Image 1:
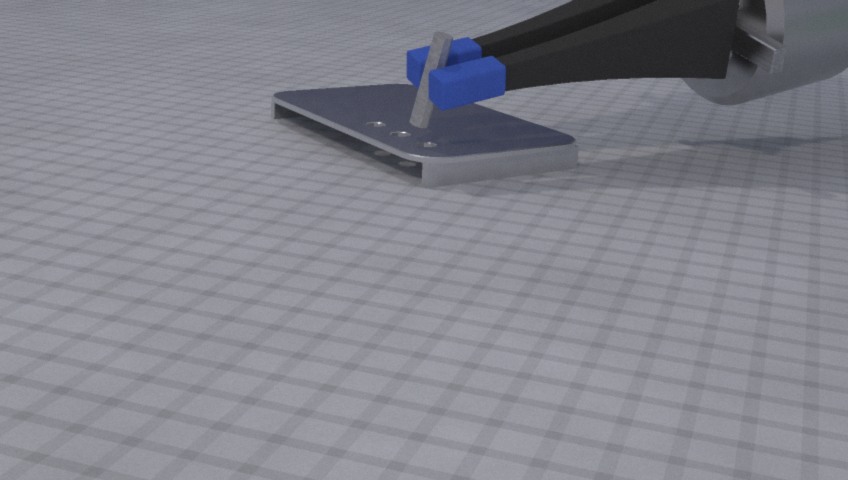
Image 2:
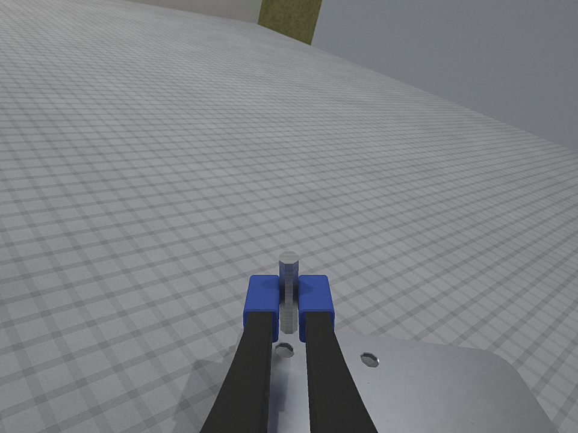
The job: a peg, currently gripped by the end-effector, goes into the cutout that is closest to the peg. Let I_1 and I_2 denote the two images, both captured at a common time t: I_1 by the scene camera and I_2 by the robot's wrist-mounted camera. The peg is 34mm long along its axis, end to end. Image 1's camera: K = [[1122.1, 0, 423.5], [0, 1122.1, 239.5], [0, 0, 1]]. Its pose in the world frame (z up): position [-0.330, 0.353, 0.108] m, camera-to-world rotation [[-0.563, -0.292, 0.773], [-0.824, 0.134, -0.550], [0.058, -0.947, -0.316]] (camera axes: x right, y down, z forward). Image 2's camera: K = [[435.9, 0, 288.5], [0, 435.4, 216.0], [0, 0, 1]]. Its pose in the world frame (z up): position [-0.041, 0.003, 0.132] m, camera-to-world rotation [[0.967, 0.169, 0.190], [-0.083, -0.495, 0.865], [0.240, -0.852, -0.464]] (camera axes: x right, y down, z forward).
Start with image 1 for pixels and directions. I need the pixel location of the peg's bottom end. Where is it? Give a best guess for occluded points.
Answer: [418, 123]

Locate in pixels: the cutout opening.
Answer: [426, 144]

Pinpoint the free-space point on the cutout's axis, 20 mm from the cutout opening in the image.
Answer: [429, 90]

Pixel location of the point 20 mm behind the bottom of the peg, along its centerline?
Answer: [433, 73]

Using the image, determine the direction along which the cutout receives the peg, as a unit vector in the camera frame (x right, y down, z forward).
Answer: [-0.06, 0.95, 0.32]

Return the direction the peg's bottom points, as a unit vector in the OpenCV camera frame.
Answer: [-0.26, 0.85, 0.45]

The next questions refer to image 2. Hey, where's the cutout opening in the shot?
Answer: [284, 349]

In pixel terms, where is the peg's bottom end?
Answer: [288, 327]

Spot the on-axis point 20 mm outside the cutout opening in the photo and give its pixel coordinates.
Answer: [297, 310]

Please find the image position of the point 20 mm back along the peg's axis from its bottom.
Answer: [288, 288]

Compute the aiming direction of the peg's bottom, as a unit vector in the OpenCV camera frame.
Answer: [0.00, 0.83, 0.56]

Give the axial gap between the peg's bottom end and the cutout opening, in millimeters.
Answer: 8.0

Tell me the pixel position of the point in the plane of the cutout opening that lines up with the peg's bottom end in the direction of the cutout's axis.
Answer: [283, 342]

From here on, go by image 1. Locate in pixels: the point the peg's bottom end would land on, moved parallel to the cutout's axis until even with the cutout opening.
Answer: [417, 145]

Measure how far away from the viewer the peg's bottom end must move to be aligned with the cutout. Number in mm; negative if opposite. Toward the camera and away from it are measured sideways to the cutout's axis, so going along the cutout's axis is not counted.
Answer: 2.3

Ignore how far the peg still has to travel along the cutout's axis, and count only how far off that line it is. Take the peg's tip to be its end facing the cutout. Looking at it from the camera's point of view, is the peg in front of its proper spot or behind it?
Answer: front

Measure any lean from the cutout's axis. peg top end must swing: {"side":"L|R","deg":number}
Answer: {"side":"L","deg":12}

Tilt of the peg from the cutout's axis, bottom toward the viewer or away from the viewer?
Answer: away

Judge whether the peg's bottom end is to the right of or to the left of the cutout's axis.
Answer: left

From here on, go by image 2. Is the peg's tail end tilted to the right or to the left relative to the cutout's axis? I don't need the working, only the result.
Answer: left

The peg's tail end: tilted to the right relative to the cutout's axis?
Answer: no
